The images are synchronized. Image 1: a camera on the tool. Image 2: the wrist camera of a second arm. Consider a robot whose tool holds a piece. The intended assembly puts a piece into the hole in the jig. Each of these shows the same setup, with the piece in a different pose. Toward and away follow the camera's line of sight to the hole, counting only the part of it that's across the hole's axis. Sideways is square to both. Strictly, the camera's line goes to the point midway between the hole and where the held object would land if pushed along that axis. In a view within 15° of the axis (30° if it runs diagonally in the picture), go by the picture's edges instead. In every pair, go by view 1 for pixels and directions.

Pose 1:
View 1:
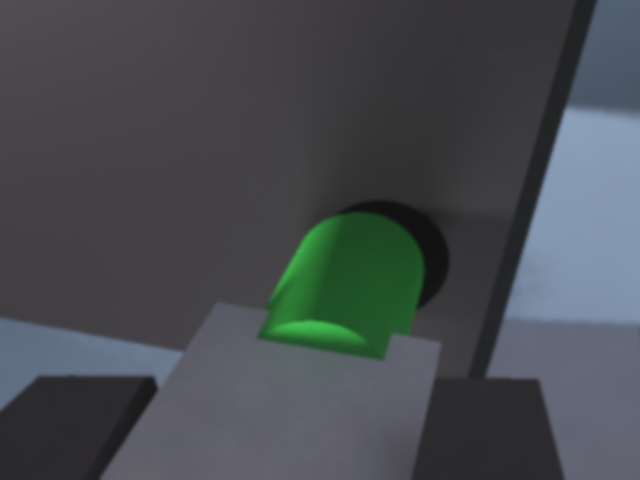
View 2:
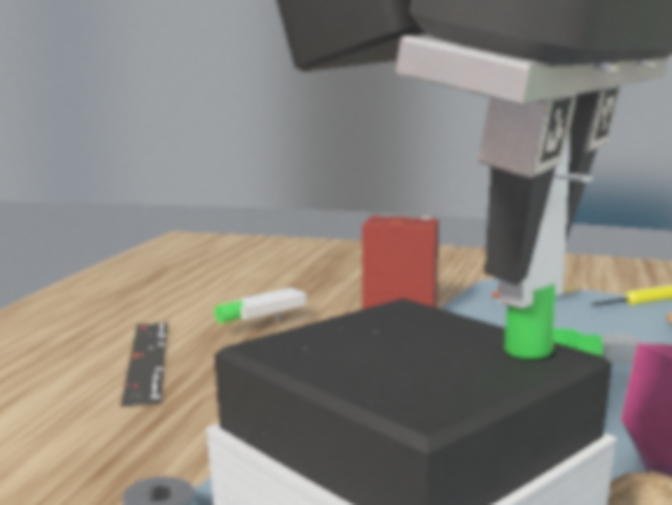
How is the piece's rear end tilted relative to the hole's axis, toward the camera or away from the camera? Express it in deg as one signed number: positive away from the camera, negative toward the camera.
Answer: -1
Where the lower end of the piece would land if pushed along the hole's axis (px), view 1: (364, 260)

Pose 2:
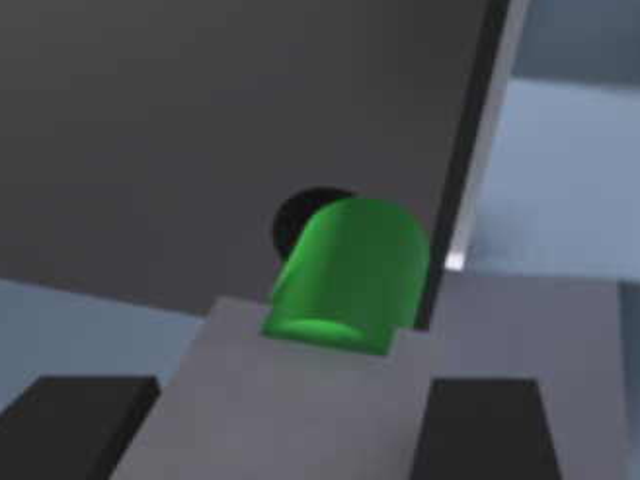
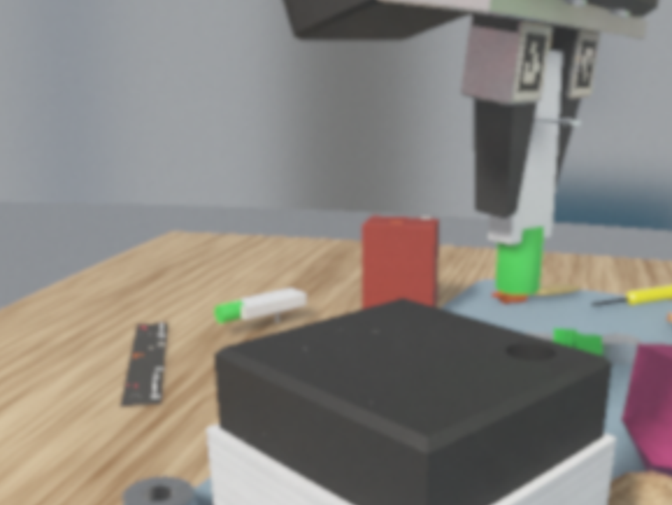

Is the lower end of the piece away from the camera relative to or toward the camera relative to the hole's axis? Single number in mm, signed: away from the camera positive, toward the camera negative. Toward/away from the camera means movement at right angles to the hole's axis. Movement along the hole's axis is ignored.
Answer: -9.6
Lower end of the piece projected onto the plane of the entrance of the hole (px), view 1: (397, 175)

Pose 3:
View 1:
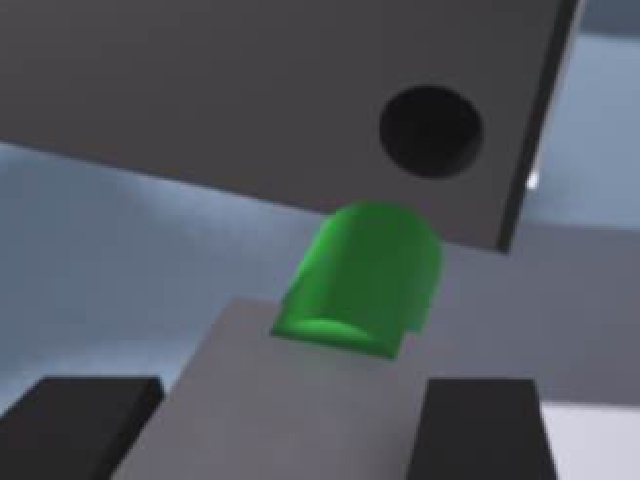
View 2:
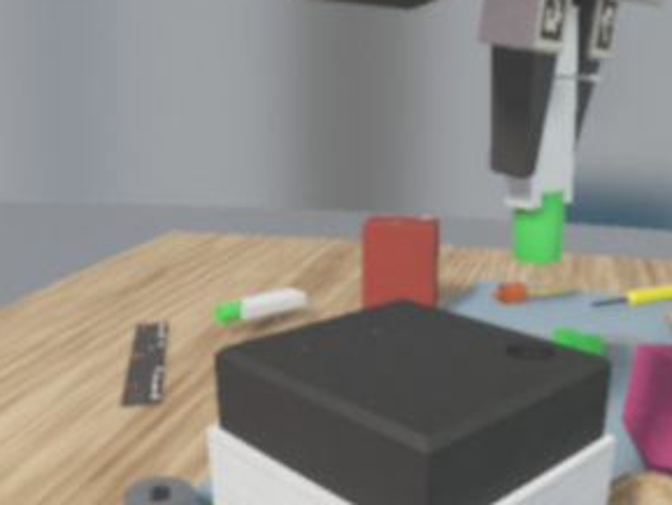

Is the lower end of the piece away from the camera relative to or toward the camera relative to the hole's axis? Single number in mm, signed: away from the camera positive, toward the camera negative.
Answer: +0.1

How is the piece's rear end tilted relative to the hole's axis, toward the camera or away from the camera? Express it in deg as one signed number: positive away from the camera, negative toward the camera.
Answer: -1
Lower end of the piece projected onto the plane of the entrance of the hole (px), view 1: (431, 133)

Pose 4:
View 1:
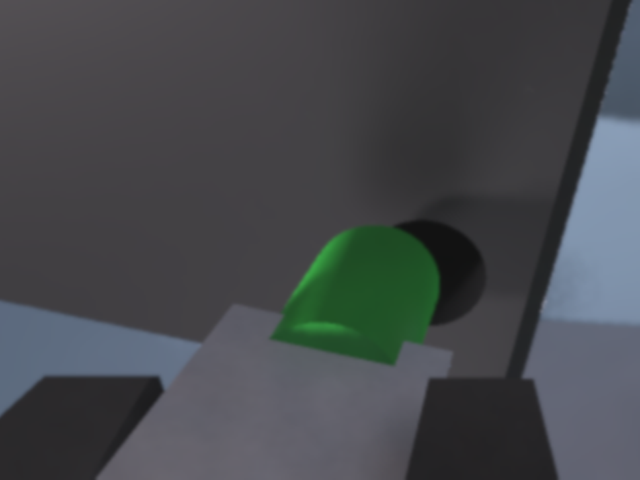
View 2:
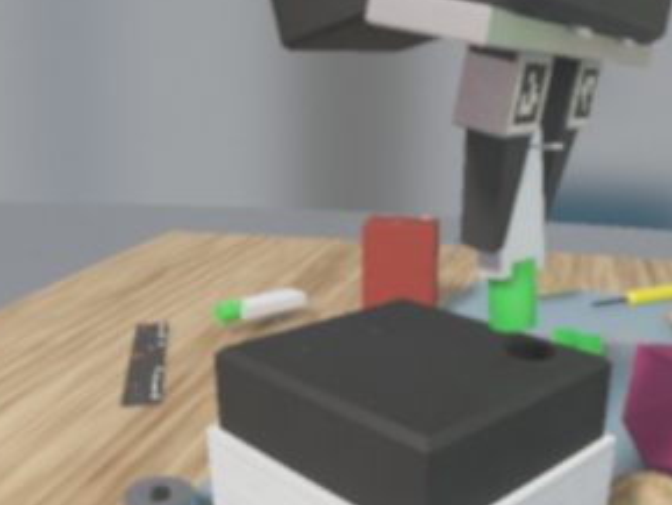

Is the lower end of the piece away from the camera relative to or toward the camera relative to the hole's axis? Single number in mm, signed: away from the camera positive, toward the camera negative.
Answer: -2.5

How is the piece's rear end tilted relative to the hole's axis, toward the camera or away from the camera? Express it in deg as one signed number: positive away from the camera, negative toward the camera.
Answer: -6
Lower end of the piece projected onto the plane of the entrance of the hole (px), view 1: (395, 240)

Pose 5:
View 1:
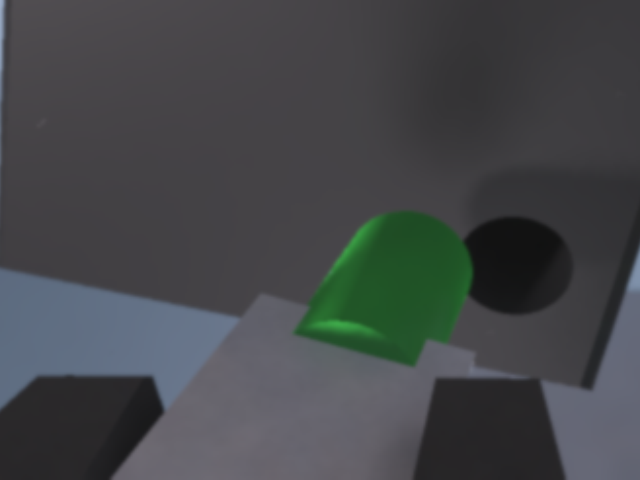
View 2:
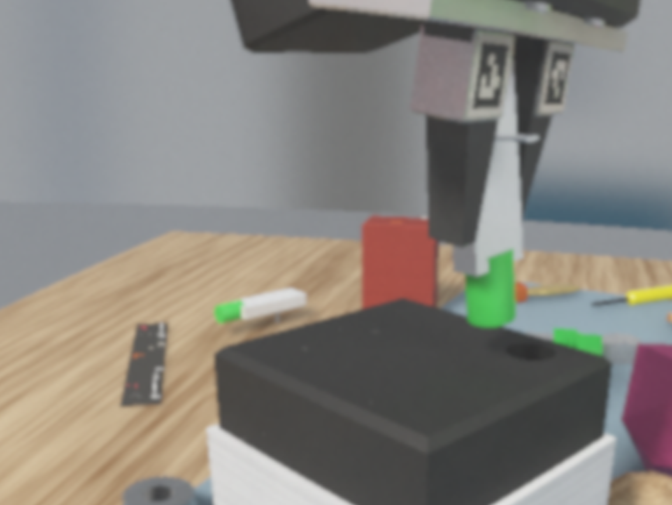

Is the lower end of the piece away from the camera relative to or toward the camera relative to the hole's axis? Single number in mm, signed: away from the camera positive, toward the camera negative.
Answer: -4.7

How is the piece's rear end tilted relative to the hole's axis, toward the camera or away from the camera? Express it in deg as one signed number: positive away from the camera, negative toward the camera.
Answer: -3
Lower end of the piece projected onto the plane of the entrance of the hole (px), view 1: (432, 207)
